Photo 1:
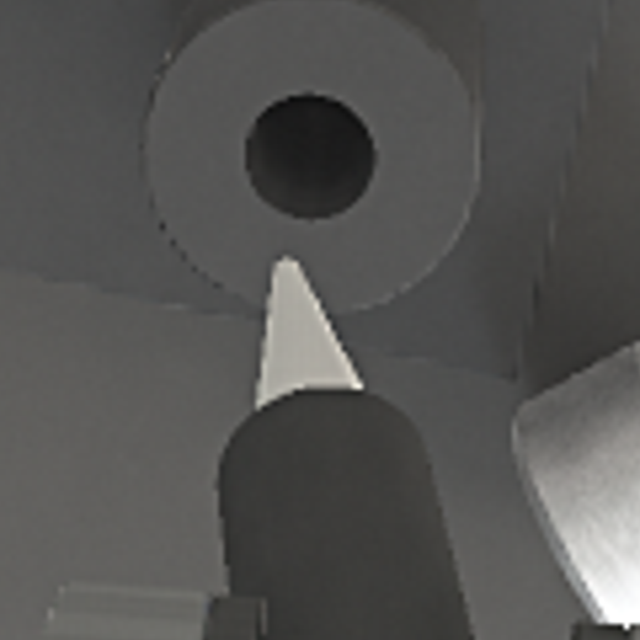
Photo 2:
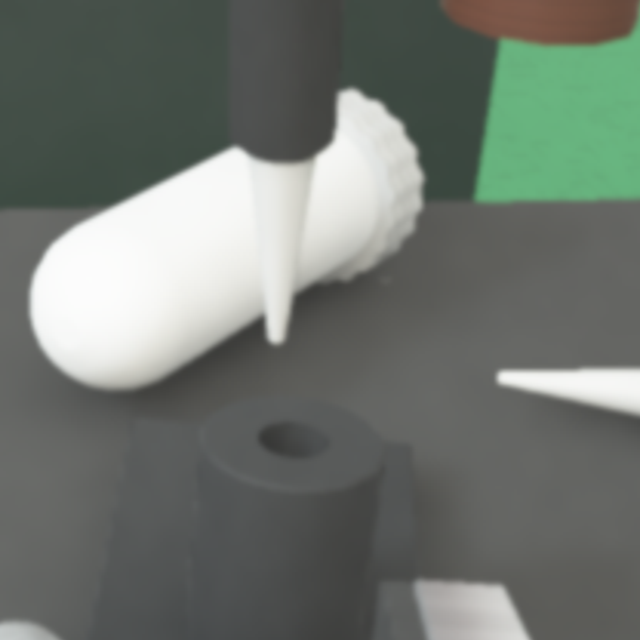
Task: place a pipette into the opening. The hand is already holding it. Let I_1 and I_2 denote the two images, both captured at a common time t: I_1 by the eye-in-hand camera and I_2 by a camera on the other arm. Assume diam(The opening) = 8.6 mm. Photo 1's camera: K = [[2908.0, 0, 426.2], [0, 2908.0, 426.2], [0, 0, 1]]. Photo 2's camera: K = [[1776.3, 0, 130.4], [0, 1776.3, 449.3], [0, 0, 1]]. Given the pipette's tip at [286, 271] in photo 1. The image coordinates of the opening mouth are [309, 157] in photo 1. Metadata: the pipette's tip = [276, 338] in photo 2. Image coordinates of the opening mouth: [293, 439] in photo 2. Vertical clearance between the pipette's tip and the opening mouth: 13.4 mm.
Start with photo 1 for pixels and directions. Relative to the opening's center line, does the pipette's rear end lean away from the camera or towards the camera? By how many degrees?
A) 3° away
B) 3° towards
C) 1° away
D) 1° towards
A
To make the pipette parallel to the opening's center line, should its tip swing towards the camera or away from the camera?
away
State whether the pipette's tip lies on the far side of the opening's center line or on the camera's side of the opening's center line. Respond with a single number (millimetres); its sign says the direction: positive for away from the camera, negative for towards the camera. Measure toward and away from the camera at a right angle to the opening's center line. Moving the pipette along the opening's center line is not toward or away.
3.2
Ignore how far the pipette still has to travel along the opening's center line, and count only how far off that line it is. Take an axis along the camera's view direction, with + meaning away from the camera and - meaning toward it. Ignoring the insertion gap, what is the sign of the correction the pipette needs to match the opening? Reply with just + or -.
-
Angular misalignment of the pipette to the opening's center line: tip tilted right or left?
left
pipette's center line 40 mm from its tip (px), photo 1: [347, 608]
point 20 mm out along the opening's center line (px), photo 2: [310, 288]
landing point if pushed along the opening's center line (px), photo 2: [266, 437]
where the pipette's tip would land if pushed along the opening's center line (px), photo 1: [301, 203]
